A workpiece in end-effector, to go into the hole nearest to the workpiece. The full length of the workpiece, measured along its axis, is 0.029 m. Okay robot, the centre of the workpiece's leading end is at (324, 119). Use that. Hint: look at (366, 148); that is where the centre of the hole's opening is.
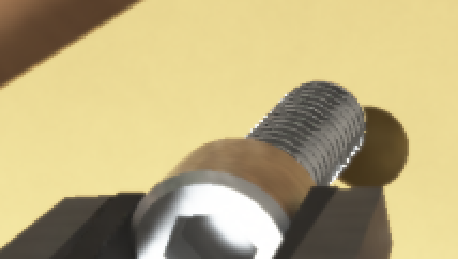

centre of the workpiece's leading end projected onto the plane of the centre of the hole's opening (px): (369, 114)
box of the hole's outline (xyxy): [324, 106, 408, 190]
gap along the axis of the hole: 15 mm
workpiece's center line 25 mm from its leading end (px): (227, 233)
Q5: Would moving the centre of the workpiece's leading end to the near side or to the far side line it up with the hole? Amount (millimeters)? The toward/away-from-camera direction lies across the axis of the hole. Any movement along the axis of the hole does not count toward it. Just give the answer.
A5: far side, 1 mm
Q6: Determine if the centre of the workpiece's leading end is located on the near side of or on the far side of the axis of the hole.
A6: near side
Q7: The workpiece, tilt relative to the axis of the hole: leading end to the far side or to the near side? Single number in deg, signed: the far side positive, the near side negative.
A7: -3
